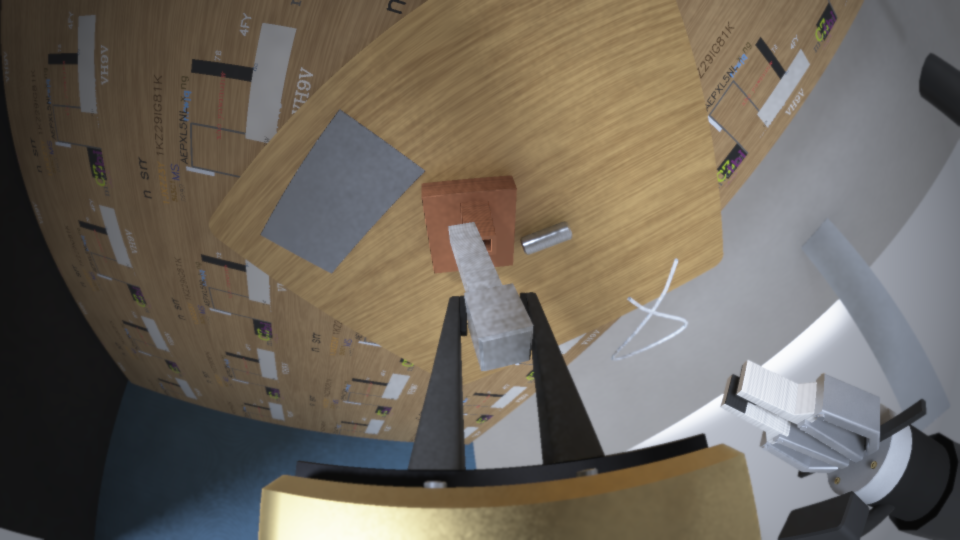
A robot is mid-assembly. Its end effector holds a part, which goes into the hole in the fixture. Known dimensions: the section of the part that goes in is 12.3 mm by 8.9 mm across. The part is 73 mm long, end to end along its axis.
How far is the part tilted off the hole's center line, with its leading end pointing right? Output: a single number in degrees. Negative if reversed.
-7.6

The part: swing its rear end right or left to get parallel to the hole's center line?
Left

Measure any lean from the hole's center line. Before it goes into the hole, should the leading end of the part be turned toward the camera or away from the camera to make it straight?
toward

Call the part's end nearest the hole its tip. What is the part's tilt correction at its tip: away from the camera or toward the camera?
The tip needs 6.8° toward the camera.

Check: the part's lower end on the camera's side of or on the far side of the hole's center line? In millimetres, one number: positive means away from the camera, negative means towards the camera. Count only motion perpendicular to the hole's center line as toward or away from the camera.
-37.2

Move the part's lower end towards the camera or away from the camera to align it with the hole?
Away

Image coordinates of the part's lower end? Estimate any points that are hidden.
[461, 231]

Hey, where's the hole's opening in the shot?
[480, 246]

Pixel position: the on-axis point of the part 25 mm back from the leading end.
[473, 262]

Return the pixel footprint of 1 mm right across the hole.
1.7

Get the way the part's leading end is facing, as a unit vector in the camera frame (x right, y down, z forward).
[-0.25, -0.61, 0.76]

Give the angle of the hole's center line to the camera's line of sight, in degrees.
42.3

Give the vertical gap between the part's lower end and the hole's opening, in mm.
28.4

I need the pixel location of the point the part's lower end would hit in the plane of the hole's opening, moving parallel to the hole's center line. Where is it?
[457, 198]

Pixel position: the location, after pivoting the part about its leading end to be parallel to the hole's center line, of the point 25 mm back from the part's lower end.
[466, 269]

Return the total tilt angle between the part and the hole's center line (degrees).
10.2
